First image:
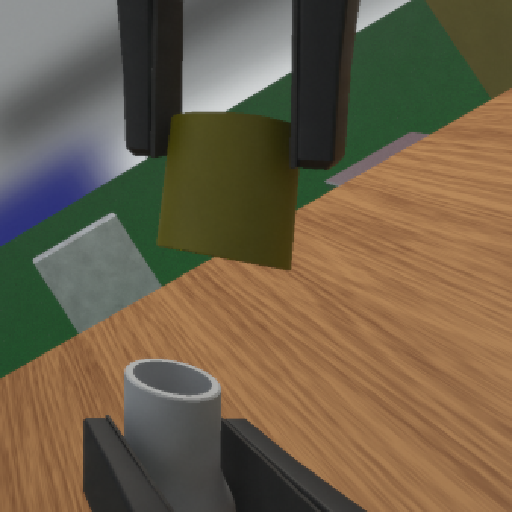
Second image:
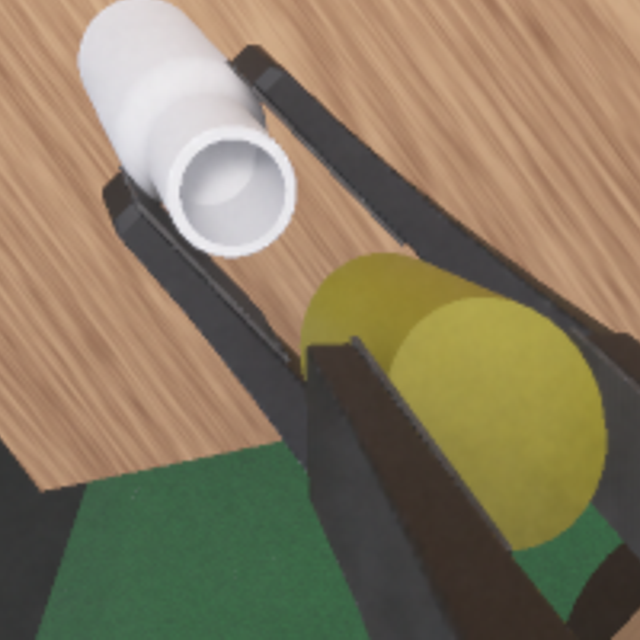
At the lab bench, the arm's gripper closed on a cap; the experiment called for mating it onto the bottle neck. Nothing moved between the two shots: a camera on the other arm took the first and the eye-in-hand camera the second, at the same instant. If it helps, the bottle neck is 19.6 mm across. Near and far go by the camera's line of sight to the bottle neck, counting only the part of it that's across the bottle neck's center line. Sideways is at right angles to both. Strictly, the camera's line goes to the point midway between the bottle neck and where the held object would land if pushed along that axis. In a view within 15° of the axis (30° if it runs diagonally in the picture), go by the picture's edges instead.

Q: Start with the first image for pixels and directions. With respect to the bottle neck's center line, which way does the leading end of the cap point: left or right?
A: Left
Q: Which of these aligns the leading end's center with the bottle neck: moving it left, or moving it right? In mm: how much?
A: Left, 8.9 mm
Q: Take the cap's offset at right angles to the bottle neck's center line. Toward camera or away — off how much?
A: 11.5 mm toward the camera.
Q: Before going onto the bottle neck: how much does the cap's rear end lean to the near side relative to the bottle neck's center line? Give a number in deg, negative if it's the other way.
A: -13
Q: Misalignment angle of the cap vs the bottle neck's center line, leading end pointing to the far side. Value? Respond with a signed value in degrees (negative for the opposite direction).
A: -13
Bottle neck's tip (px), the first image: (171, 377)
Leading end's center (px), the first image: (220, 257)
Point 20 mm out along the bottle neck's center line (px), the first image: (172, 287)
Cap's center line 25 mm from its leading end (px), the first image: (232, 134)
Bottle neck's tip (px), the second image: (232, 192)
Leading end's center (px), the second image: (392, 353)
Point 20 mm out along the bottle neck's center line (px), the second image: (272, 251)
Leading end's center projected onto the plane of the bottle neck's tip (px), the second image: (311, 247)
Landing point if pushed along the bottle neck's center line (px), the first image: (218, 411)
